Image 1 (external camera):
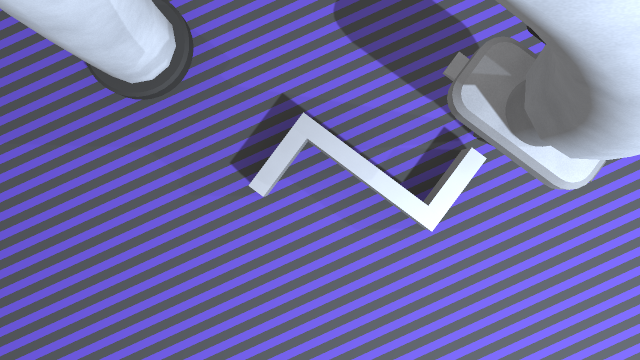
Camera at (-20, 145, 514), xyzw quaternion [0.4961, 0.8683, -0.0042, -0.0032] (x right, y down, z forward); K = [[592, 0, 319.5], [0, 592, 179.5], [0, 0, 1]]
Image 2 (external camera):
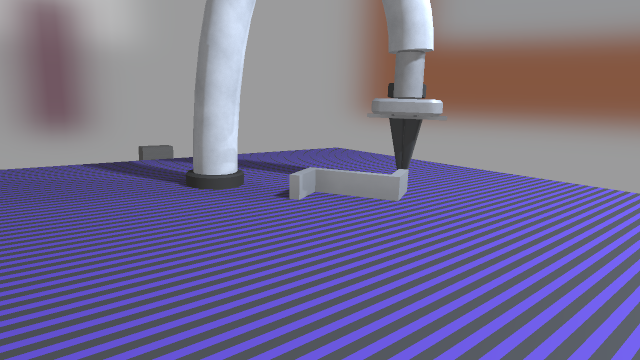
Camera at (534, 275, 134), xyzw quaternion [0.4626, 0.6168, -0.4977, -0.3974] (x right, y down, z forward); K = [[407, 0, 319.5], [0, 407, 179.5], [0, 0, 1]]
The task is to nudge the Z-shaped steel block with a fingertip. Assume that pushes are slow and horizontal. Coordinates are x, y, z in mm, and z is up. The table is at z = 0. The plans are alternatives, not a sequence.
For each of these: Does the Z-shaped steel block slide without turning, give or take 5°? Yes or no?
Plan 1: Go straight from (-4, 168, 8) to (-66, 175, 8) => Yes
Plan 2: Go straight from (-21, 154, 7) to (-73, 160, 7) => No
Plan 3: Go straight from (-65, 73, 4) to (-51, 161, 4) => Yes
